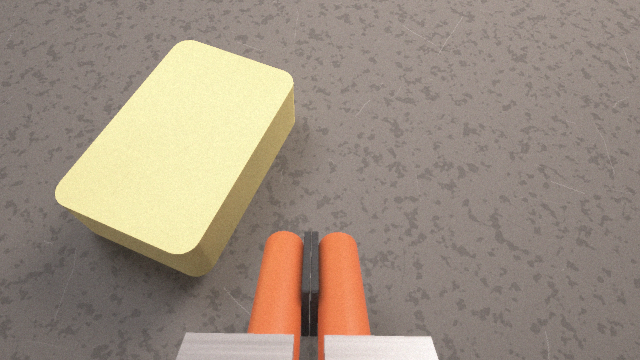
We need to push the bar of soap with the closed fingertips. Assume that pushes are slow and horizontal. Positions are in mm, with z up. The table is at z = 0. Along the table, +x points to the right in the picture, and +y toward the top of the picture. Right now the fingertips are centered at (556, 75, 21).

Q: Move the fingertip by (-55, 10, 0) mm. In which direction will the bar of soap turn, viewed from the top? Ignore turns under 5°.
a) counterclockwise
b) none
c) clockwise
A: c

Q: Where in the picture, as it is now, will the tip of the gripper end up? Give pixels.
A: (146, 222)

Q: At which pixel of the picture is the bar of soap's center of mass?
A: (192, 149)

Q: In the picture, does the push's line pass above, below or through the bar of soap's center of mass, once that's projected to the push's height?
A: Below it
